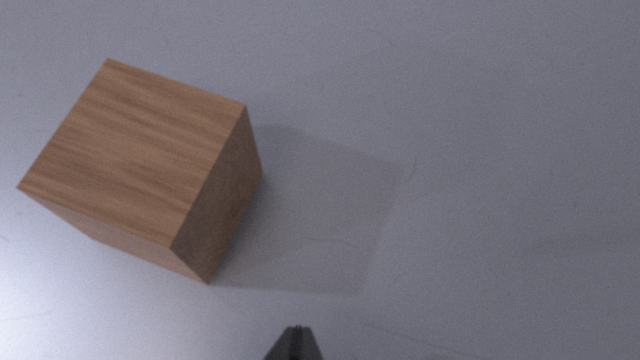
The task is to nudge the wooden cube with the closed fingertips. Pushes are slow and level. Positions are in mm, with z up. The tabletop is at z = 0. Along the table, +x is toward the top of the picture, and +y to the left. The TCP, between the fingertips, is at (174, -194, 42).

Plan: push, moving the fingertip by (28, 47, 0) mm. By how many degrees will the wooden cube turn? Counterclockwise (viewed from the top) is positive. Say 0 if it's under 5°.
-12
